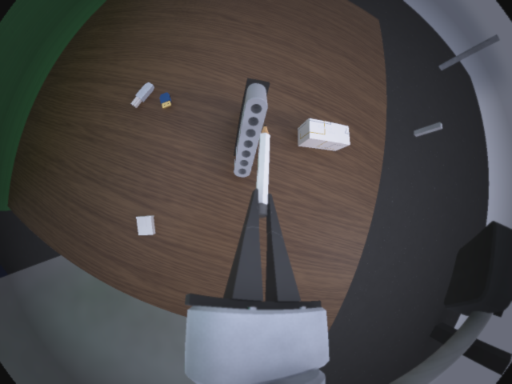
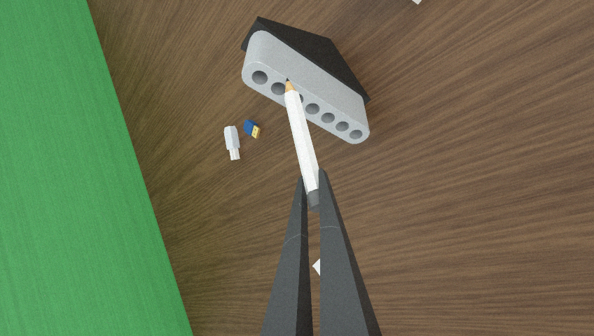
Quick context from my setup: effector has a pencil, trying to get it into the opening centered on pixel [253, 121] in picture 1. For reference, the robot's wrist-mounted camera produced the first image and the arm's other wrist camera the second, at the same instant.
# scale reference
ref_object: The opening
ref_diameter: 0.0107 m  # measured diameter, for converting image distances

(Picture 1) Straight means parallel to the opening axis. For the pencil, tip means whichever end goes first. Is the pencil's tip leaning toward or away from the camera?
It's leaning toward the camera.

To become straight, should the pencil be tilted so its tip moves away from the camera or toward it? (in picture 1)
It should be tilted so its tip moves away from the camera.

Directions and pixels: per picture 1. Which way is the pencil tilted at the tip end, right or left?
Right

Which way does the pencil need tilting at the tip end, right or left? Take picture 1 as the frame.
Left

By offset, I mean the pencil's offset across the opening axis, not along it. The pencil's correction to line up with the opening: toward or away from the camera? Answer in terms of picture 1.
Toward

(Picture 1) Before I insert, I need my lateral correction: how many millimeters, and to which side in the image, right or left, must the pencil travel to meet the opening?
12 mm, left

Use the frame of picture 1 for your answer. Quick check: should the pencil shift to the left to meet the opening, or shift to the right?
It should shift to the left.
